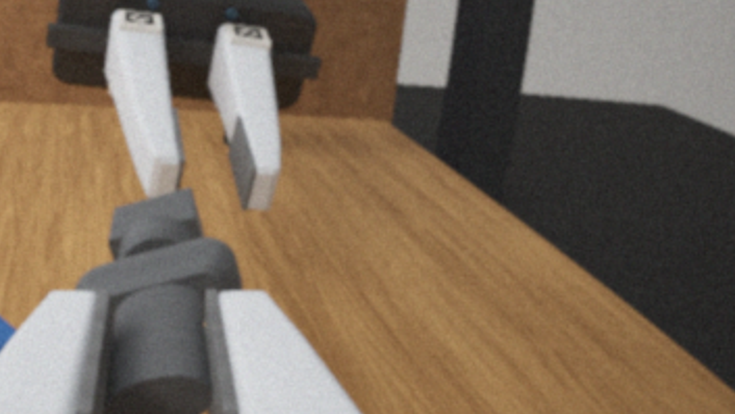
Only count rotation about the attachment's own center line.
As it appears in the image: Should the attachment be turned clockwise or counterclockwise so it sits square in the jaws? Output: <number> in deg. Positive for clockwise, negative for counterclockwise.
16
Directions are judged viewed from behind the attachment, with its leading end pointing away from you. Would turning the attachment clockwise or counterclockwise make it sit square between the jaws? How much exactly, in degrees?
16° clockwise
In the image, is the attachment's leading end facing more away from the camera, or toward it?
away
